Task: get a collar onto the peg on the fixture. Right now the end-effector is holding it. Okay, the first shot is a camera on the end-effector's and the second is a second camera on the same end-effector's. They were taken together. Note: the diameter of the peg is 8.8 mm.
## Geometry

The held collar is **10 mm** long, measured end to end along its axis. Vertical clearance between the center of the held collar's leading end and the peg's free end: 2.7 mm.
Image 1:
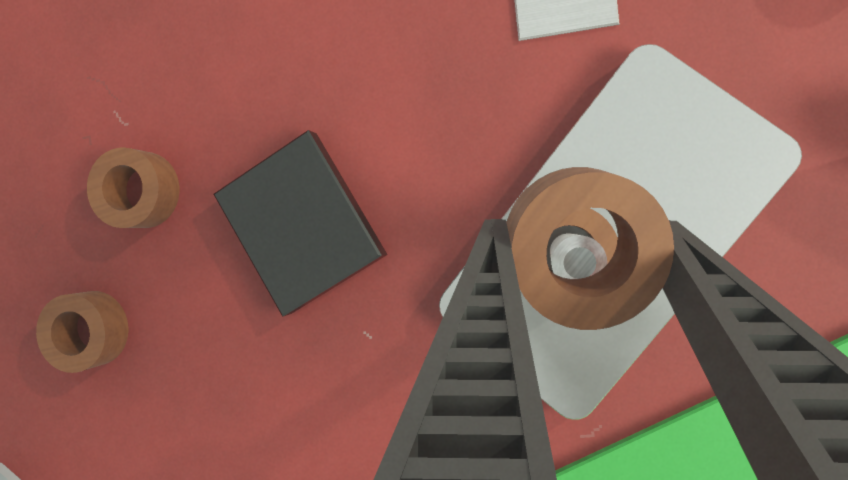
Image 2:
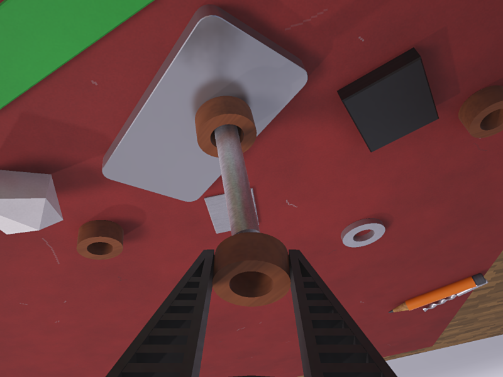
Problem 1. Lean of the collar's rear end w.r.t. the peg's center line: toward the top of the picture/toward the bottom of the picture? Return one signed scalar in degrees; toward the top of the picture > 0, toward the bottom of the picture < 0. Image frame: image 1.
-10
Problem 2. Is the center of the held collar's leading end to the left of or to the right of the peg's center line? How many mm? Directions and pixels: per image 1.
0.7 mm left
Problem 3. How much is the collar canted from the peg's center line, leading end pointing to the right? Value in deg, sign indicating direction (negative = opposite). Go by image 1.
-10
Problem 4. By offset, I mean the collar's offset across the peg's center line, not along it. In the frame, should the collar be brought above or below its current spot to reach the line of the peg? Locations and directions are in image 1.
Below
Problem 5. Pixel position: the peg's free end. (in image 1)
[579, 263]
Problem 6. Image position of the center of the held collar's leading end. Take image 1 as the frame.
[576, 239]
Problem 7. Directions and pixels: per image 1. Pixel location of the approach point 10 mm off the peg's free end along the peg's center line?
[583, 266]
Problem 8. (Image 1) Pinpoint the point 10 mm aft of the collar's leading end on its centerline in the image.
[591, 252]
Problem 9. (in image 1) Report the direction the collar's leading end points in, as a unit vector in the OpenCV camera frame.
[0.02, -0.19, 0.98]
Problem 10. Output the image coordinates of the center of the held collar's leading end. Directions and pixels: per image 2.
[251, 256]
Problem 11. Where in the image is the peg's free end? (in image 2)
[247, 242]
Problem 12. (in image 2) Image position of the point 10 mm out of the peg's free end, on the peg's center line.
[253, 272]
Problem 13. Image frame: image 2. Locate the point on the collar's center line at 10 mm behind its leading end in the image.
[251, 283]
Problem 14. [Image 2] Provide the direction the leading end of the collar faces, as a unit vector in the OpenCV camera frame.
[0.00, -0.66, 0.75]
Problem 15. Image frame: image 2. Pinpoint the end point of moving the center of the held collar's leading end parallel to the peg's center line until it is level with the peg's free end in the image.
[249, 248]
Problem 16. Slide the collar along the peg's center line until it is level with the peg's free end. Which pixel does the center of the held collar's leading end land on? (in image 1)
[575, 238]
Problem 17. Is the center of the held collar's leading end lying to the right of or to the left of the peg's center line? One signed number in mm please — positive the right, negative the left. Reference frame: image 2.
0.4
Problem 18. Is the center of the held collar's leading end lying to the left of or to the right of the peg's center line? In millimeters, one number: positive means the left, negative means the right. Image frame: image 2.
-0.4
